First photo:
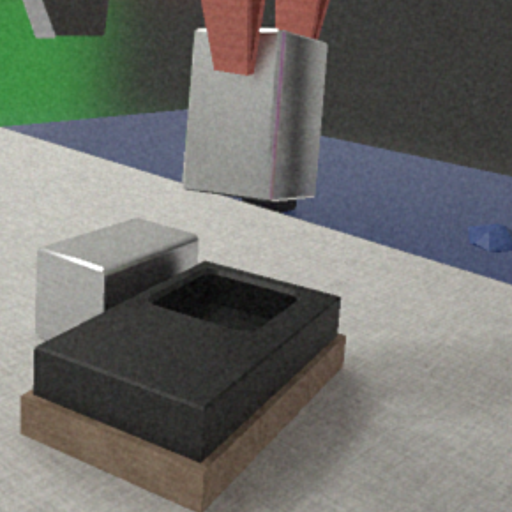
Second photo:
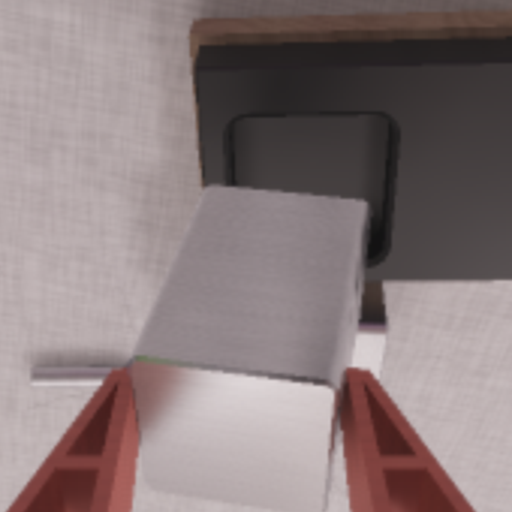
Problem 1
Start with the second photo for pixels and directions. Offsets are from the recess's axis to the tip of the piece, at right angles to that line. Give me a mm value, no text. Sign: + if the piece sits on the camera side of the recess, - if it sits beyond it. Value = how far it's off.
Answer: 3.3
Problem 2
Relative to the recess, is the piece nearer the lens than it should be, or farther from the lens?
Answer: Nearer
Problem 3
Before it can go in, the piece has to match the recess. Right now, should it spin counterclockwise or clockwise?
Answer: counterclockwise
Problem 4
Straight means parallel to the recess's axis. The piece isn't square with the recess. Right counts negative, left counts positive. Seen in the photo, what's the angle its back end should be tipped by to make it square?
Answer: -8.6°
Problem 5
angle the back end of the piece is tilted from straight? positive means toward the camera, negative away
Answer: -4.0°
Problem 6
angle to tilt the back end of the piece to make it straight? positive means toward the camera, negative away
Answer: +4.0°
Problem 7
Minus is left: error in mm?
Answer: -6.4 mm
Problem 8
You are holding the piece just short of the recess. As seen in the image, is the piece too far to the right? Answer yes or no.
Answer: No
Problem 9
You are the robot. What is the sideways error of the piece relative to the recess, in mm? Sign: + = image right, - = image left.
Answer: -6.4 mm
